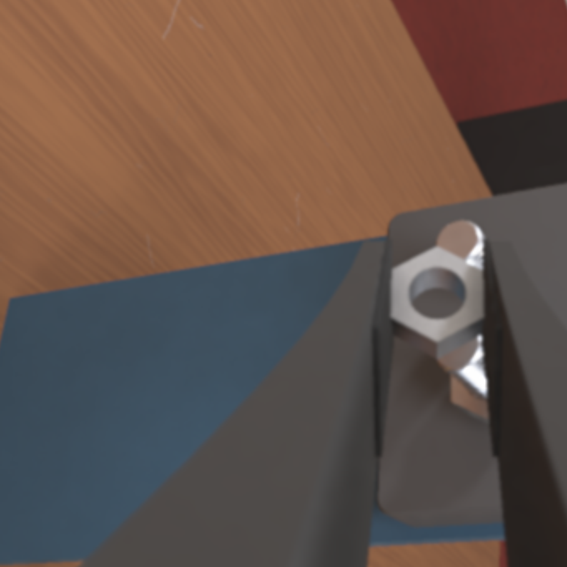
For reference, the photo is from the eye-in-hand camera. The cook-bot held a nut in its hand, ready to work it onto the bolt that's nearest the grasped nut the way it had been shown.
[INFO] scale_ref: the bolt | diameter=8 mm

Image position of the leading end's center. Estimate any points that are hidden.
(437, 312)
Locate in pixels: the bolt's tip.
(457, 346)
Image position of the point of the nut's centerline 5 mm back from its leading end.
(437, 298)
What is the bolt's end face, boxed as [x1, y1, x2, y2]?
[434, 323, 480, 369]
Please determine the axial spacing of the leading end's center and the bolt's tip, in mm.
9.6 mm
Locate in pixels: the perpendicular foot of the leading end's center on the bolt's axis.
(435, 323)
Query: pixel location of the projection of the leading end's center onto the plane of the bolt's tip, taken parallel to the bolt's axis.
(459, 335)
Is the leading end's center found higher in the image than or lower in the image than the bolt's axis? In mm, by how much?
higher, 1.7 mm
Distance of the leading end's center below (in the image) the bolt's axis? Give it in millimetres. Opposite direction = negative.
-1.7
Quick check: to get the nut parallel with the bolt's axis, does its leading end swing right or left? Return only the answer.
right
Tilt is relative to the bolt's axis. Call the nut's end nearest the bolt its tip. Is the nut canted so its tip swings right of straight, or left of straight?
Left
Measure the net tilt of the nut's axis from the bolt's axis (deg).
21°
